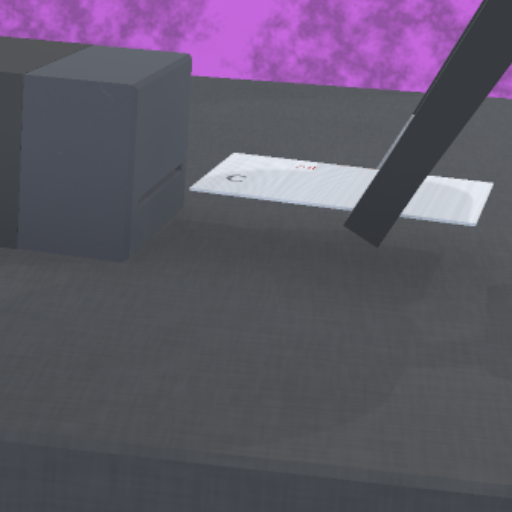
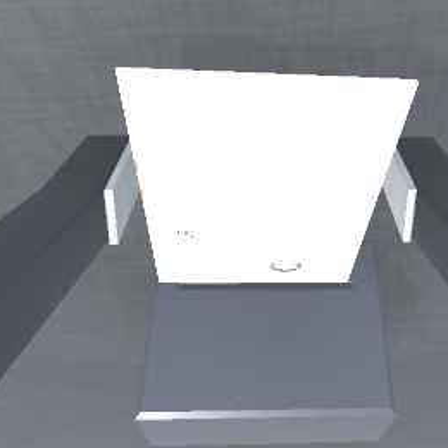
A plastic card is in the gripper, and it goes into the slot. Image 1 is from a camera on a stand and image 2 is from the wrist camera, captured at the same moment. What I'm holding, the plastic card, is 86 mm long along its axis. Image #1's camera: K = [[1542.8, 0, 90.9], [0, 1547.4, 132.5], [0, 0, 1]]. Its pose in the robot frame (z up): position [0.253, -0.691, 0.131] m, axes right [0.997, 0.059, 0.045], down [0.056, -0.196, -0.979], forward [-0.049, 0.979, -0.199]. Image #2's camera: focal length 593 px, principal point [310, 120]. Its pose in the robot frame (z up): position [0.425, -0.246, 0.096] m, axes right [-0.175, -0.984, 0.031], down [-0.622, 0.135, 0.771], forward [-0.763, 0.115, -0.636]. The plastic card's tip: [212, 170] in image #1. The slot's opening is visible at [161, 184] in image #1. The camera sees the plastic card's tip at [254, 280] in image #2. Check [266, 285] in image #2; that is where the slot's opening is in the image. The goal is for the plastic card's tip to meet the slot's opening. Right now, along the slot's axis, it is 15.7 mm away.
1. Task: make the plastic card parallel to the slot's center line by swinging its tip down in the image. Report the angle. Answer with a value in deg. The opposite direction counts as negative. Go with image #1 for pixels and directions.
+1
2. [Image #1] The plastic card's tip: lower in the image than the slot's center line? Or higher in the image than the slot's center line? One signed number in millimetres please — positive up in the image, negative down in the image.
+6.3
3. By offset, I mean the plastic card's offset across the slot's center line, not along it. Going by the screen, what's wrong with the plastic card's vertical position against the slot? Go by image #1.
It's high
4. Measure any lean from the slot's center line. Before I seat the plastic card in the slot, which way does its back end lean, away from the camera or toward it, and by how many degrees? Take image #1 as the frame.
Toward the camera, by 2 degrees.
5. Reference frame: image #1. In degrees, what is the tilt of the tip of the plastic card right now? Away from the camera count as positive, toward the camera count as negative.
+2°
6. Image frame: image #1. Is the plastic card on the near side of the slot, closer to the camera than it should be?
No
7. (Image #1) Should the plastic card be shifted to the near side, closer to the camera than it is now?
Yes
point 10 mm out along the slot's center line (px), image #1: [191, 188]
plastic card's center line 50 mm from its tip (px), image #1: [367, 189]
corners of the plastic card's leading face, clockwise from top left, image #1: [190, 186], [232, 153], [231, 156], [190, 189]
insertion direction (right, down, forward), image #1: [-0.95, -0.10, 0.28]
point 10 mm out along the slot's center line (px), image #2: [266, 271]
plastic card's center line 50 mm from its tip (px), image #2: [262, 185]
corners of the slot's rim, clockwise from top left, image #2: [179, 282], [351, 281], [352, 287], [179, 288]
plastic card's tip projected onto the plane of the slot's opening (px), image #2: [255, 302]
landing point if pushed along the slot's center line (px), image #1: [165, 165]
